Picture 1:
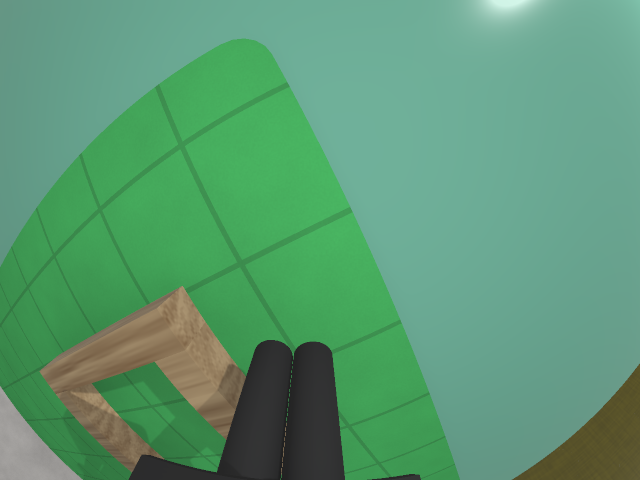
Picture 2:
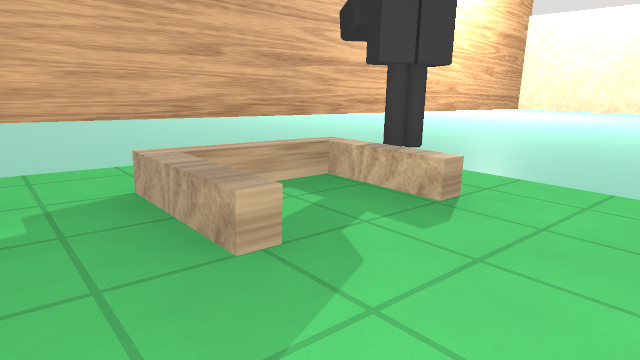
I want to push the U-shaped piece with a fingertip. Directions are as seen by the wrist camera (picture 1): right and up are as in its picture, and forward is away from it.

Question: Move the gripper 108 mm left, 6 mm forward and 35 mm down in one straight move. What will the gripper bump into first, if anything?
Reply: The U-shaped piece

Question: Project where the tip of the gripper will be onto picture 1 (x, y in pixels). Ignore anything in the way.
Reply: (92, 383)

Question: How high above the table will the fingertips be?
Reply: 16 mm
